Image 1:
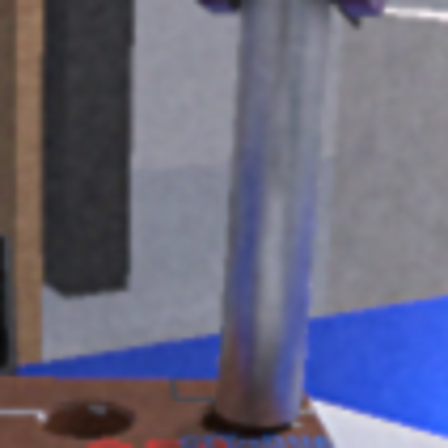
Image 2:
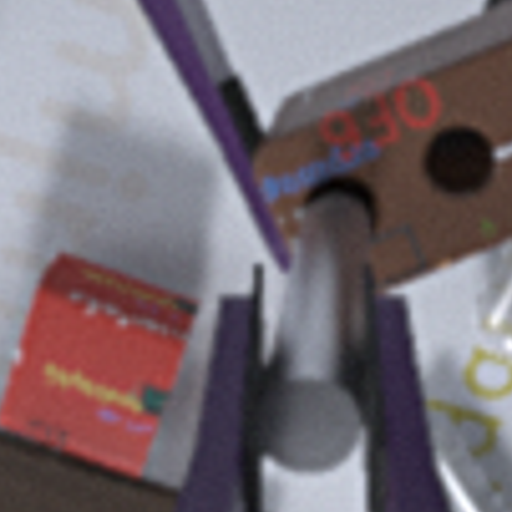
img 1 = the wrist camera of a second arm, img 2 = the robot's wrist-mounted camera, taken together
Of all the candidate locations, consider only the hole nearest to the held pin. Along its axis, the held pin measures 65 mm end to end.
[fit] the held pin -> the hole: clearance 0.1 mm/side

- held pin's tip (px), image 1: (257, 409)
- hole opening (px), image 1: (243, 418)
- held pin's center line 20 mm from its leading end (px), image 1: (270, 239)
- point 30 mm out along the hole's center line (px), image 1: (258, 153)
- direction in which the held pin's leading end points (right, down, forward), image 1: [-0.04, 0.95, 0.32]
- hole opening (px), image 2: (342, 210)
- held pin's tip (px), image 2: (336, 229)
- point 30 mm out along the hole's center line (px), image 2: (335, 273)
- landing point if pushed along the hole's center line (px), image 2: (336, 229)
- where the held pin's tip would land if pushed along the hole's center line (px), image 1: (257, 411)
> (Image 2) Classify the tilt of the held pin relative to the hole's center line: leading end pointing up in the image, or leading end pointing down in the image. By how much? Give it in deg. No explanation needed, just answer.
1.0° up
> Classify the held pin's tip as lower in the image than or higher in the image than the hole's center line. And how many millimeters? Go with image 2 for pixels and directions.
2.8 mm lower
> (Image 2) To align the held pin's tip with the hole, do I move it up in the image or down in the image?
up
